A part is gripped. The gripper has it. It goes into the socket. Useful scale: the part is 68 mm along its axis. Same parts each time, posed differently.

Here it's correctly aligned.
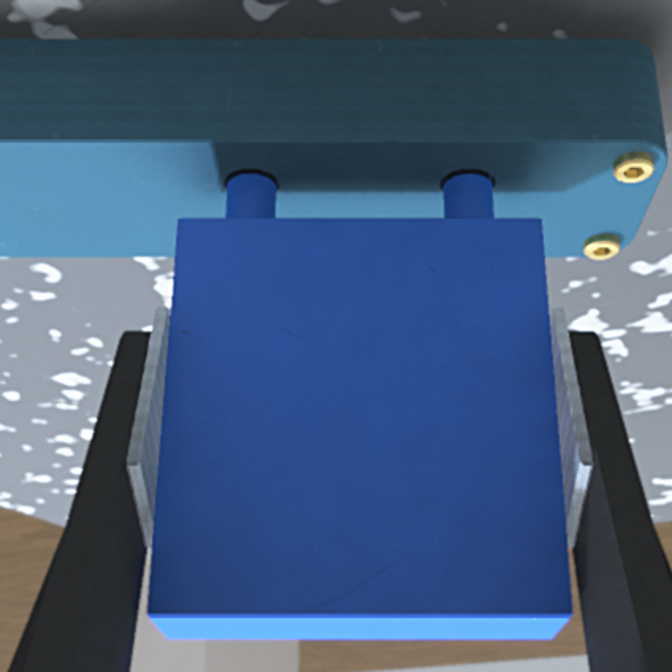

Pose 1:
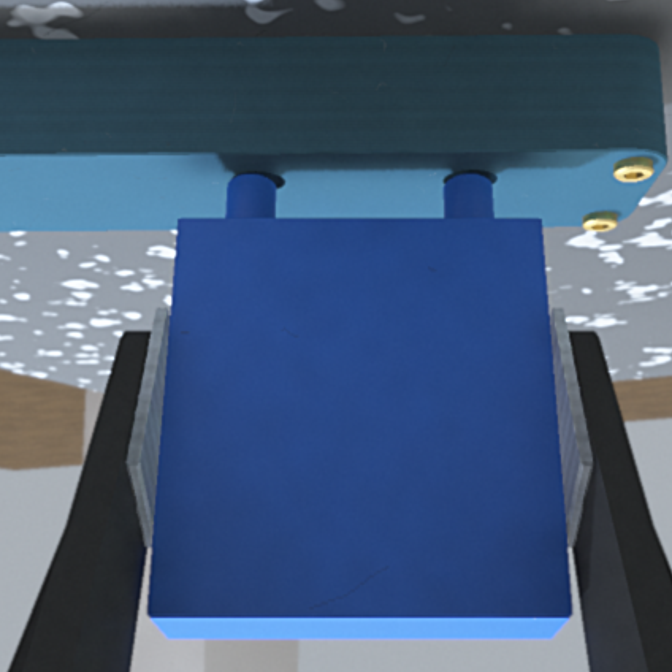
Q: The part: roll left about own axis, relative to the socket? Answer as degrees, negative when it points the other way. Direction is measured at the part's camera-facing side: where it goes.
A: 0

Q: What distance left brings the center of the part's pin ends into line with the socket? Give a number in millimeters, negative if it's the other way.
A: -0.7

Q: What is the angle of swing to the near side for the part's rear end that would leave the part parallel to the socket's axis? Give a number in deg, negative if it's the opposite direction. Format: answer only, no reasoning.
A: -12

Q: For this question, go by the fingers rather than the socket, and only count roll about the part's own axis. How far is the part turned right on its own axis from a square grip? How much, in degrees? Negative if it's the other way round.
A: 0

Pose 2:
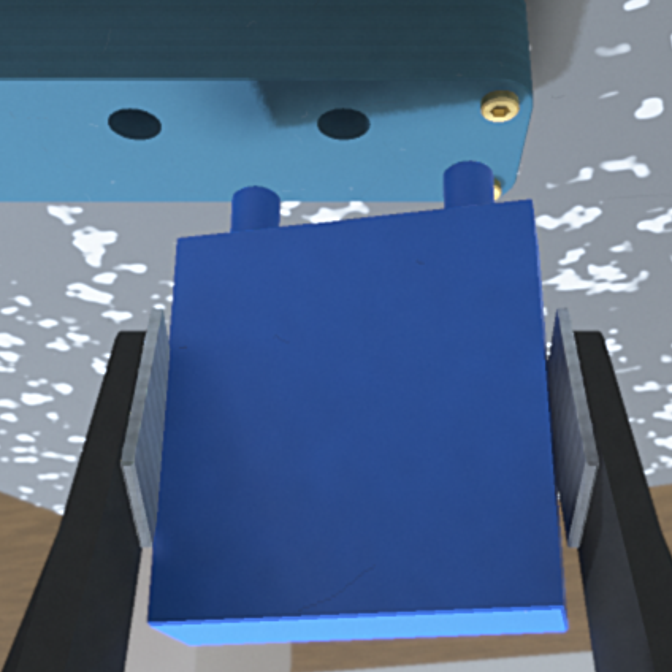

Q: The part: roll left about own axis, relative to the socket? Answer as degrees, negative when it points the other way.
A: 12

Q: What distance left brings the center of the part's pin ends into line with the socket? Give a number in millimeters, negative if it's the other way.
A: 19.3

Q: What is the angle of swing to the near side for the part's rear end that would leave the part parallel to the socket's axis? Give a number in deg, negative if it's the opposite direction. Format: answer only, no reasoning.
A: 0

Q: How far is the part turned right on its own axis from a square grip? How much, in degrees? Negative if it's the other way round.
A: -12

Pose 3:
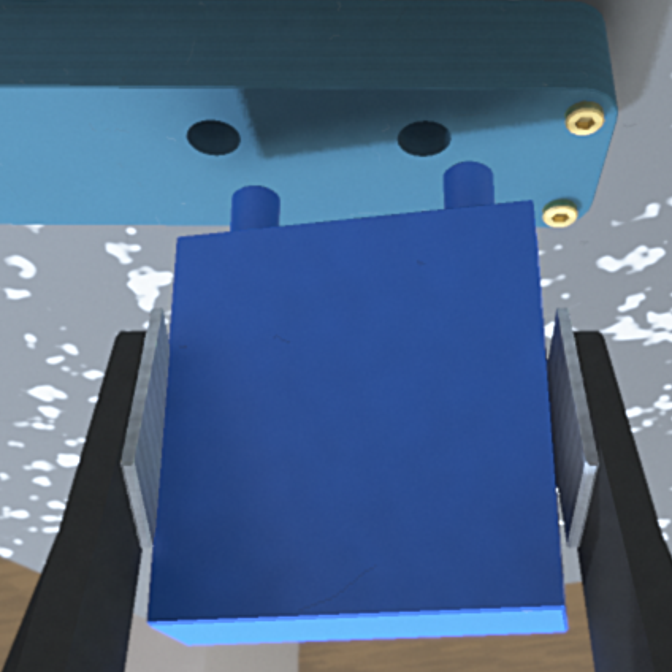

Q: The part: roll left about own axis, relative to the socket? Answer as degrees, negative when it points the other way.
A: 11

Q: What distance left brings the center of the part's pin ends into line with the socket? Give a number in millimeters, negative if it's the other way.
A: 6.6

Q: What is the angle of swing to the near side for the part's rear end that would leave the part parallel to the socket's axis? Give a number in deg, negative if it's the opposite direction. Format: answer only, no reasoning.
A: 6

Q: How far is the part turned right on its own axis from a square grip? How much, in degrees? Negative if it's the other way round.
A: -11

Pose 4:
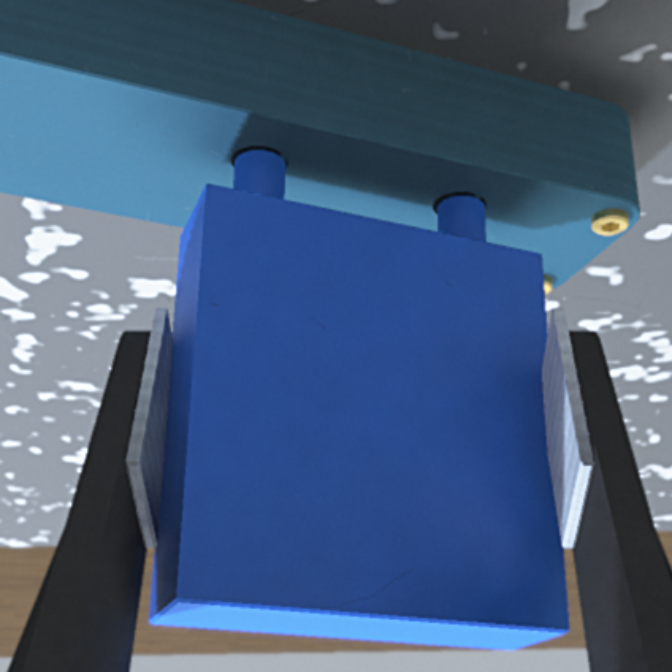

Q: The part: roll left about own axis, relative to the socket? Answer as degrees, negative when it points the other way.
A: 0

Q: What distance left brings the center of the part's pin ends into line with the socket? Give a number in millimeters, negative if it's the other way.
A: 0.2

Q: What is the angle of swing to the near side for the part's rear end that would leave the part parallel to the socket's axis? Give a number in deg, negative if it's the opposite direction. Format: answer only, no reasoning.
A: 0

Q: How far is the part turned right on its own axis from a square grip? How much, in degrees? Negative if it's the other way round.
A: 22

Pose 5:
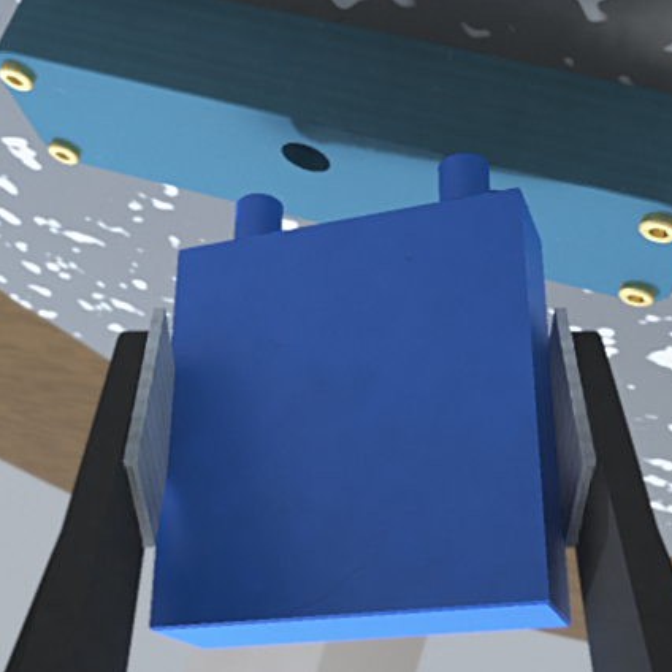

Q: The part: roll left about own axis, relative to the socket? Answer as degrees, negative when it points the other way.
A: 15

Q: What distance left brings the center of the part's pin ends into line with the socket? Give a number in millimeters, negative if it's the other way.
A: -6.4

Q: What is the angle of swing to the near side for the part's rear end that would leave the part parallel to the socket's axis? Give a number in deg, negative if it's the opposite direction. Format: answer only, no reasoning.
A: -7

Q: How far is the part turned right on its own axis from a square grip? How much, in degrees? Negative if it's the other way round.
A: -19
